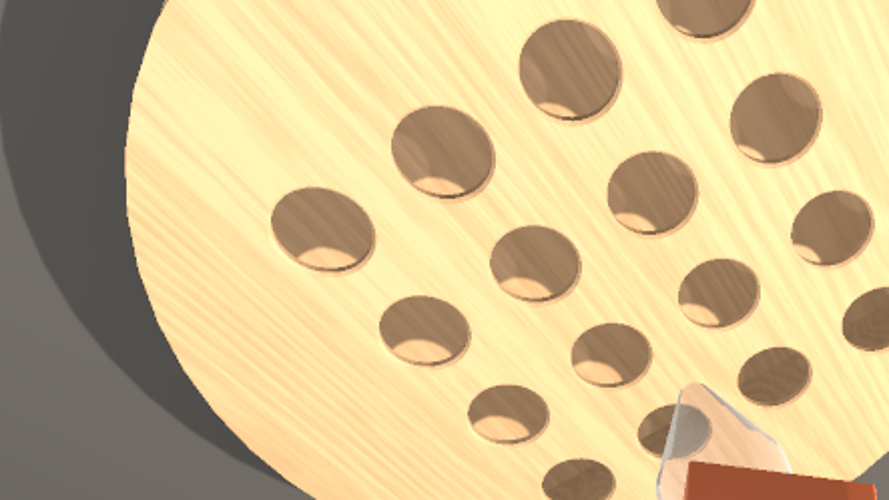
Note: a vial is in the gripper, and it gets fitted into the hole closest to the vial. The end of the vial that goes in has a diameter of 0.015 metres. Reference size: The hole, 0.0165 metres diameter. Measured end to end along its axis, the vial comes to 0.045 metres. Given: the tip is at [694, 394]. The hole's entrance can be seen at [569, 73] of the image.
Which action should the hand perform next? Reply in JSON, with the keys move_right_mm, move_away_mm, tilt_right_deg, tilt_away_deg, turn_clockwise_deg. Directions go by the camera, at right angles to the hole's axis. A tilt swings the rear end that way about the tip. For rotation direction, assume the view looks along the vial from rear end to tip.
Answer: {"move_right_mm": -5.7, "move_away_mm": -2.0, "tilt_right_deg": -2, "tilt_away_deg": -5, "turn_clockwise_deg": 0}
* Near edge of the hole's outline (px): [556, 22]
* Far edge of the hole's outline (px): [582, 121]
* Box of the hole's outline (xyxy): [518, 21, 619, 122]
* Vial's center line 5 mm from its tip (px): [704, 424]
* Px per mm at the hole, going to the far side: 6.2
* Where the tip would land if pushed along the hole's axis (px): [606, 78]
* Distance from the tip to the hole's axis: 6.0 mm
